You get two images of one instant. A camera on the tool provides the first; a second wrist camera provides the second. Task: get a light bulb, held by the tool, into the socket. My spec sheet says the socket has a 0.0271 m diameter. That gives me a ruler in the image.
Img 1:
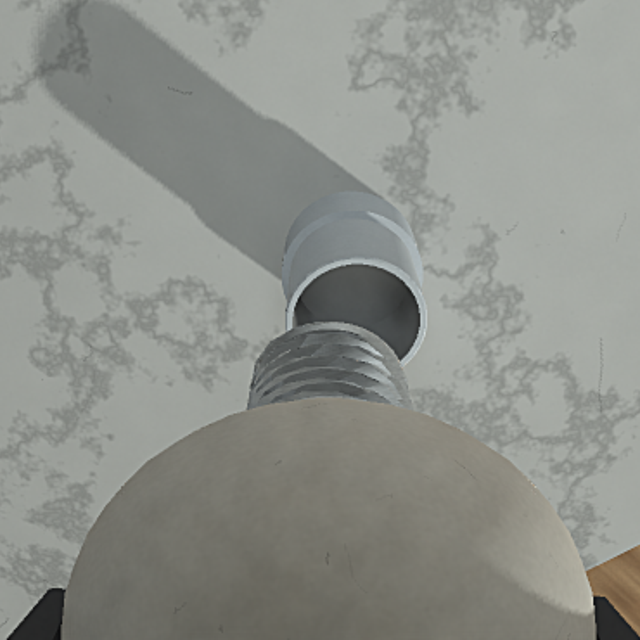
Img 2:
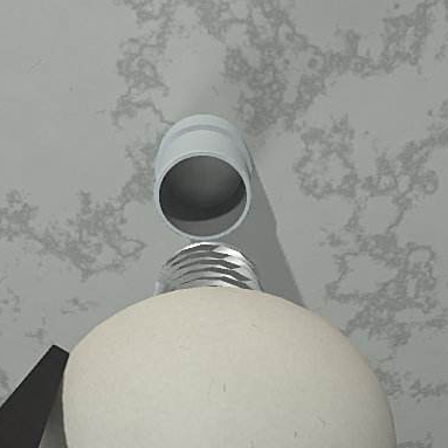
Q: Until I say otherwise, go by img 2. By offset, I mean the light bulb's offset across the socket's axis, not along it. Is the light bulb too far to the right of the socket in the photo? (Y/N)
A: Y

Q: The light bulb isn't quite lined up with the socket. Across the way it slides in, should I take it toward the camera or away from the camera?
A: toward

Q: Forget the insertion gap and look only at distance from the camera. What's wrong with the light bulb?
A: Too far from the camera.
